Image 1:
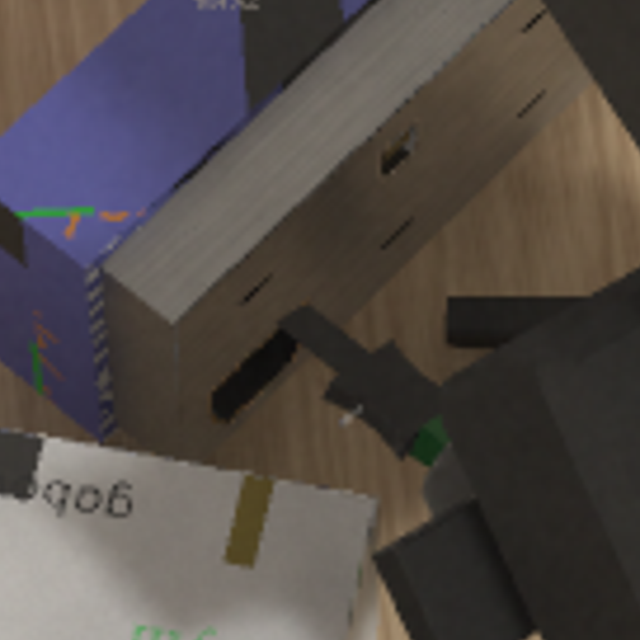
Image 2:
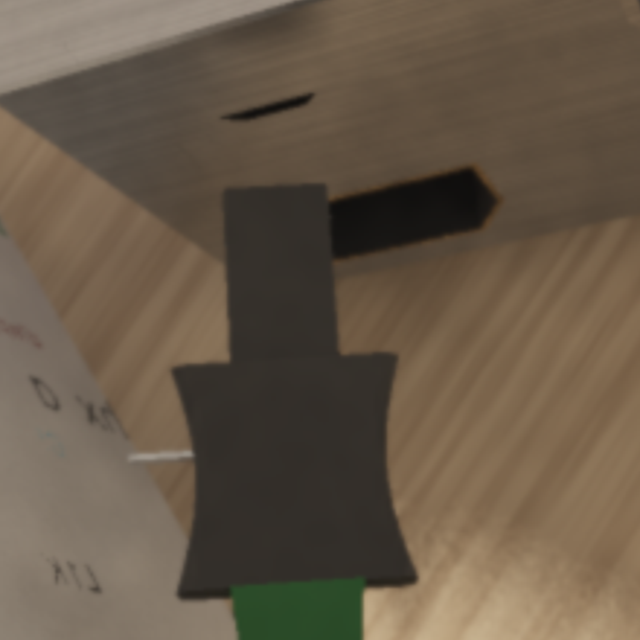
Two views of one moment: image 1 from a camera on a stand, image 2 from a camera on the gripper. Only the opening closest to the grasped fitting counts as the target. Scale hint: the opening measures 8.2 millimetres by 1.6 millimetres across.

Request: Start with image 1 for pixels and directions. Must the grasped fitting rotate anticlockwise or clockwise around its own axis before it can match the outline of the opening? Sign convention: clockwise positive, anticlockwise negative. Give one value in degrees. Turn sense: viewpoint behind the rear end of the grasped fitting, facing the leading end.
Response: -23
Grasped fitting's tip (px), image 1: (289, 315)
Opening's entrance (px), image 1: (256, 289)
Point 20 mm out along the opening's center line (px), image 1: (352, 364)
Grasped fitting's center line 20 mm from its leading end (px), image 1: (385, 391)
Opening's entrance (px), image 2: (270, 109)
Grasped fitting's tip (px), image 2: (274, 189)
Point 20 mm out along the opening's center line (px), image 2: (285, 352)
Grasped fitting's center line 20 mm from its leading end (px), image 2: (289, 446)
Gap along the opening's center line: 6.9 mm
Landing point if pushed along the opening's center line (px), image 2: (270, 108)
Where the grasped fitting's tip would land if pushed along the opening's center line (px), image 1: (256, 289)
